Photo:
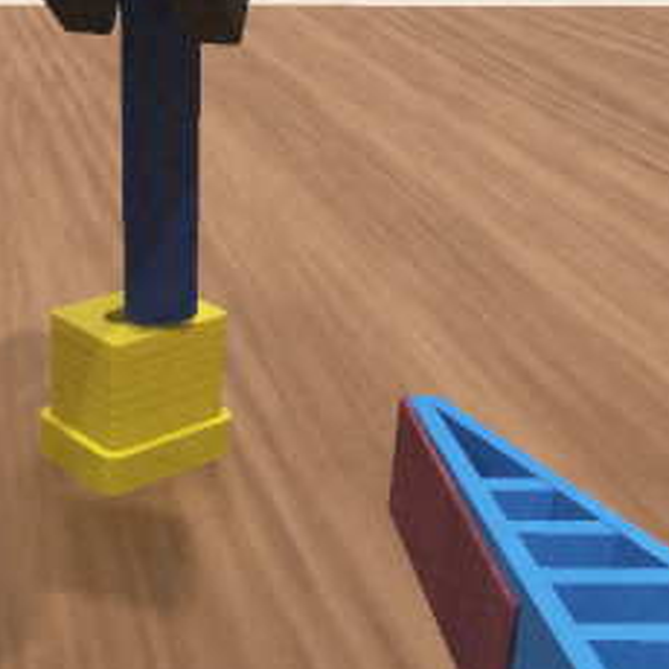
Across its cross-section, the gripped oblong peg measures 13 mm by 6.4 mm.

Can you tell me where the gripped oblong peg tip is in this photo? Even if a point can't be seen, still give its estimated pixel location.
(160, 316)
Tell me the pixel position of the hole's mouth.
(138, 312)
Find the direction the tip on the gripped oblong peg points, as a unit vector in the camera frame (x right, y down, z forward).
[0.02, 0.90, 0.45]
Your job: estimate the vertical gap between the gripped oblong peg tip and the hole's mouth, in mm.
1.6 mm
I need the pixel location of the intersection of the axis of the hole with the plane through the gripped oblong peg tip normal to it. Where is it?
(139, 303)
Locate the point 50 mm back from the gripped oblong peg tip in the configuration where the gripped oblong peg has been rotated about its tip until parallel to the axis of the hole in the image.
(171, 32)
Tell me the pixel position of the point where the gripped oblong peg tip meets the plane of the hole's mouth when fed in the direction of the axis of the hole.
(160, 325)
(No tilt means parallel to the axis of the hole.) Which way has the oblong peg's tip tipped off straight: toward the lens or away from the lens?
Away from the lens, by 6°.
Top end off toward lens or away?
toward
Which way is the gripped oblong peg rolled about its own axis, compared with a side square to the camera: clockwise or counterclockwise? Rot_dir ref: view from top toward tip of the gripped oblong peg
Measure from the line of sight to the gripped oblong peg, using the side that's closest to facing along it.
Counterclockwise
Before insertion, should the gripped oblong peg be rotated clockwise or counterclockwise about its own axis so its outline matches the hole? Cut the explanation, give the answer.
Counterclockwise
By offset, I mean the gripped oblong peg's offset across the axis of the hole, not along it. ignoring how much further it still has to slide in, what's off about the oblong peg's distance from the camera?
it's too close
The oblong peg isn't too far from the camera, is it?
No, it isn't.
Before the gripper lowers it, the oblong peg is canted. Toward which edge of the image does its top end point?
Left
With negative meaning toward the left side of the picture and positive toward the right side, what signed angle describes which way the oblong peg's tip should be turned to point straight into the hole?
-2°
